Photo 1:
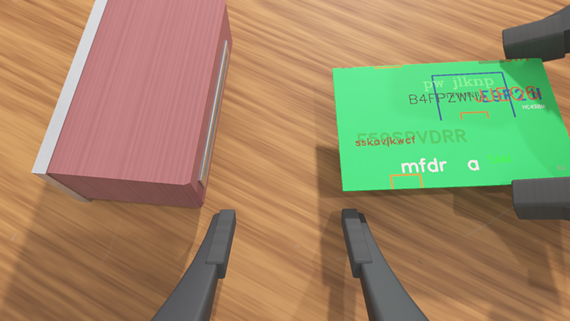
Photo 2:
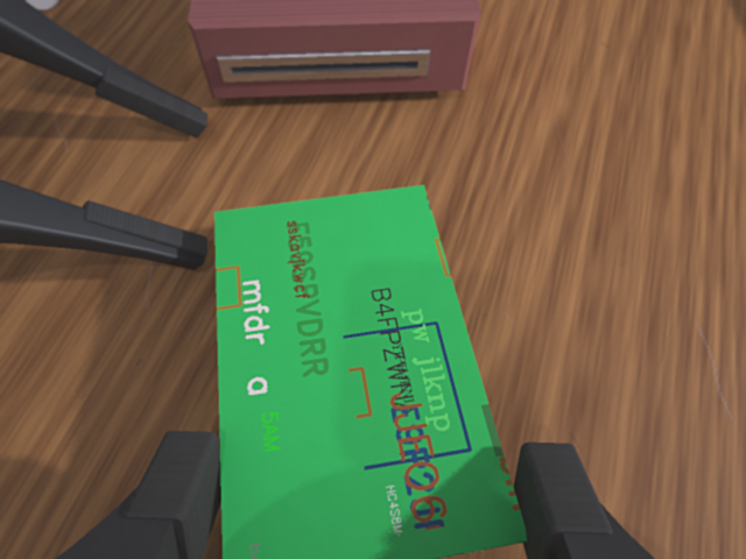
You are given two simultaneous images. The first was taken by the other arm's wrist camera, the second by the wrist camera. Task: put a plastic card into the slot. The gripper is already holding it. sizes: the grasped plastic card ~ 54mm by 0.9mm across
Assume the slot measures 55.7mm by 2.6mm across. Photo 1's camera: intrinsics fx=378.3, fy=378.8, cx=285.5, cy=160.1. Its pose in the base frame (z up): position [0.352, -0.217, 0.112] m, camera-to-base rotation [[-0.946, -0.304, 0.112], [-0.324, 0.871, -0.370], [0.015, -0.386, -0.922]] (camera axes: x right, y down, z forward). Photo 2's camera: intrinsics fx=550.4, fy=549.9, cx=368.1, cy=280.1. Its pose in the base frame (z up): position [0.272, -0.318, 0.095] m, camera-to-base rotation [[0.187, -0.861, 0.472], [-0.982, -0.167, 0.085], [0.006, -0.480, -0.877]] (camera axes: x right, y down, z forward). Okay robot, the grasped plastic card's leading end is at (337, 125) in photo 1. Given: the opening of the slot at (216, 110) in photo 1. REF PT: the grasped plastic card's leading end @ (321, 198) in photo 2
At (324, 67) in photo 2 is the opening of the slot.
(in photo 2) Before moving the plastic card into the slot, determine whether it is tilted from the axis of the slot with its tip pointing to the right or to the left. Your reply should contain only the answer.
Left

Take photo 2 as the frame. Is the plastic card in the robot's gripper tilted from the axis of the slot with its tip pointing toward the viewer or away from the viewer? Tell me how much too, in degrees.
Away, 4°

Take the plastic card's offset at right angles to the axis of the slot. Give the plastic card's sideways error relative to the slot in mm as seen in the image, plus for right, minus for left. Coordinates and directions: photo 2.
-2 mm
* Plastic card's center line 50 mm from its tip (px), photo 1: (466, 120)
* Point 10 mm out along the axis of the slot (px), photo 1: (241, 112)
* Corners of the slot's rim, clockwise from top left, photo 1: (226, 51), (227, 55), (205, 177), (204, 175)
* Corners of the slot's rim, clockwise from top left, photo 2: (229, 67), (418, 61), (417, 68), (231, 74)
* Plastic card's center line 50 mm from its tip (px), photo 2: (349, 378)
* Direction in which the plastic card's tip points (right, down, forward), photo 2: [-0.17, -0.83, 0.53]
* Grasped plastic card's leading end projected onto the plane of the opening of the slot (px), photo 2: (319, 70)
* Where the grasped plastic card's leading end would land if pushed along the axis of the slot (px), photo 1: (216, 115)
